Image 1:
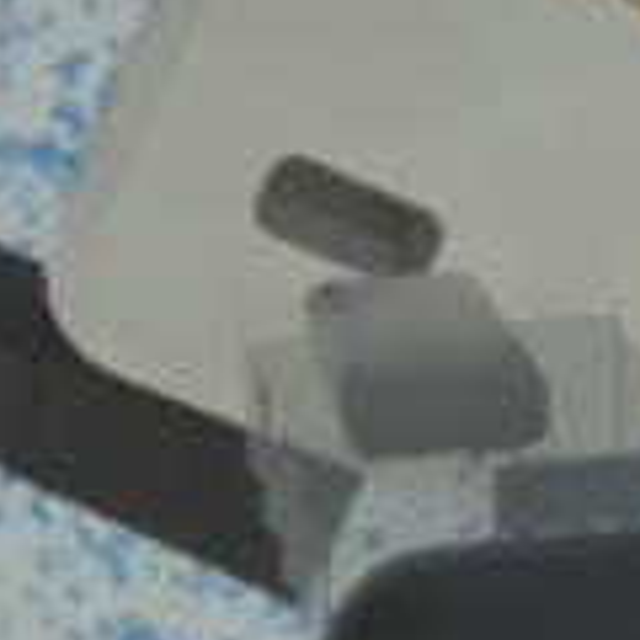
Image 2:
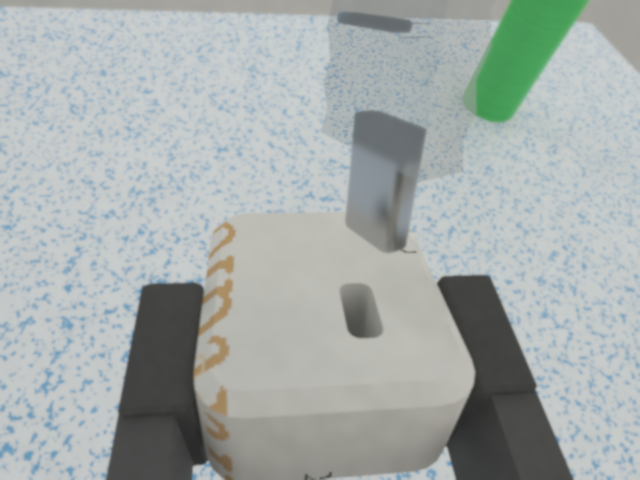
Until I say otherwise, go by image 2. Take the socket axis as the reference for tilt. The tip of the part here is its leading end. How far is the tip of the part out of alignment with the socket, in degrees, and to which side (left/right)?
2 degrees, right
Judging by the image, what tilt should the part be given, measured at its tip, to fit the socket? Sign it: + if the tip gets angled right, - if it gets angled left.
-2°
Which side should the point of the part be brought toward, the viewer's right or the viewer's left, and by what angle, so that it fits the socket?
The viewer's left, 2°
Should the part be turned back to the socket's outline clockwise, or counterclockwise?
clockwise
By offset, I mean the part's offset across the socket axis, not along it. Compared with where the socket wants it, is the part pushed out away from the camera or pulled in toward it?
Pushed out
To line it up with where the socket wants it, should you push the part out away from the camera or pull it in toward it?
Pull in
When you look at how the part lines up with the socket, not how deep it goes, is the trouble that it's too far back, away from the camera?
Yes
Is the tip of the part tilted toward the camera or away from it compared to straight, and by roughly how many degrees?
Toward the camera, 7°
